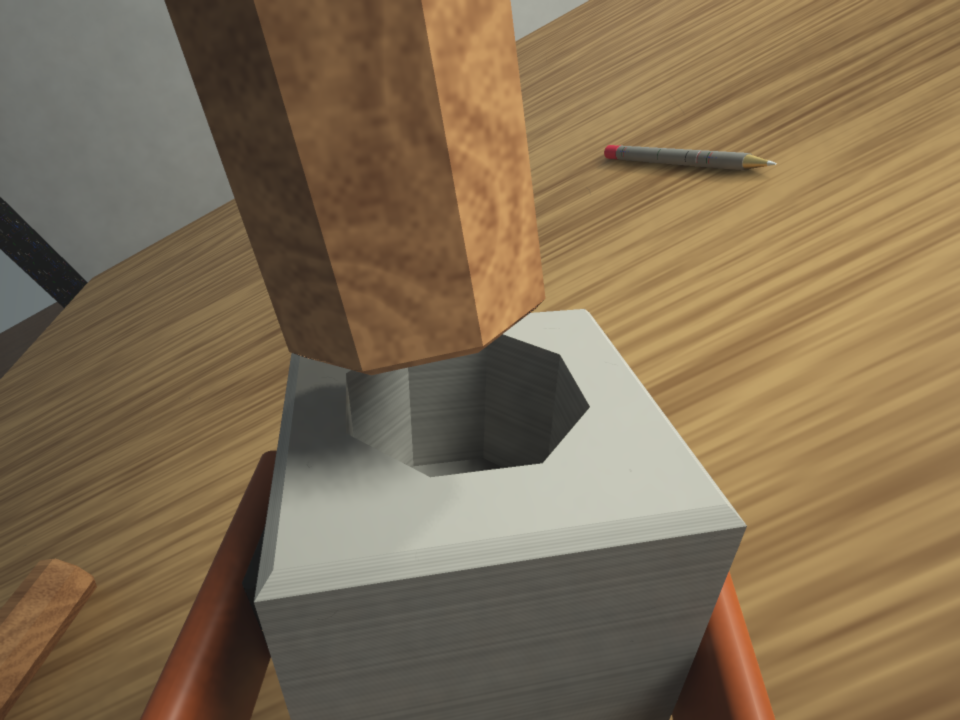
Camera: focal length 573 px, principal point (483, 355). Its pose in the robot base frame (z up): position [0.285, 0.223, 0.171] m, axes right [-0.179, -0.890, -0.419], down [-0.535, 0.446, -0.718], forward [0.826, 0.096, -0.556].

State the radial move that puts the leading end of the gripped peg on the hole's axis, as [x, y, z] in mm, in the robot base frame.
[3.5, -5.4, -2.7]

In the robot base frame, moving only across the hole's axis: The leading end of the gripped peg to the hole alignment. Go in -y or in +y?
-y

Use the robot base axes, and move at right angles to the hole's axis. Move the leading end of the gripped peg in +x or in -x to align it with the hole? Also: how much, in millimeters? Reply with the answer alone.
3.5 mm +x

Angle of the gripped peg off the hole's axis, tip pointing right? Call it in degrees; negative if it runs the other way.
10

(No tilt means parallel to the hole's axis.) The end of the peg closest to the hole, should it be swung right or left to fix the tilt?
It should be swung left.

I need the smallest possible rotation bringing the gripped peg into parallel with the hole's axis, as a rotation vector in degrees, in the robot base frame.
[9, -6, -3]

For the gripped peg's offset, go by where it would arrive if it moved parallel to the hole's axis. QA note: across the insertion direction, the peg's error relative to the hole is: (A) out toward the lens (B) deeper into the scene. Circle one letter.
A

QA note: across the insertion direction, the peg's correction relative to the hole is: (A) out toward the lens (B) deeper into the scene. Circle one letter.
B

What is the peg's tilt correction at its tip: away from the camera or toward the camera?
The tip needs 6° away from the camera.

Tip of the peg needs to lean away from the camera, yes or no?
Yes

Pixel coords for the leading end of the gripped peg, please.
(418, 315)

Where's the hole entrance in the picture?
(464, 389)

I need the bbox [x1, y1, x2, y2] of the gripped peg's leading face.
[306, 273, 531, 372]

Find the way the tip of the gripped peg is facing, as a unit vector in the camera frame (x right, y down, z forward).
[0.16, 0.88, 0.46]

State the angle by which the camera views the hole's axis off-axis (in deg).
54

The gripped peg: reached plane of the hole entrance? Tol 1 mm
No

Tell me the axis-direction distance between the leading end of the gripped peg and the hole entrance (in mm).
14.0

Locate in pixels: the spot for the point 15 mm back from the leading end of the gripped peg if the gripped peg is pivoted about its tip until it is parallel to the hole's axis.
(413, 187)

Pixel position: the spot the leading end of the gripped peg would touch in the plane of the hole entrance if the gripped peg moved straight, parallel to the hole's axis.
(422, 409)

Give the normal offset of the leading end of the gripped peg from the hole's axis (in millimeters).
7.0
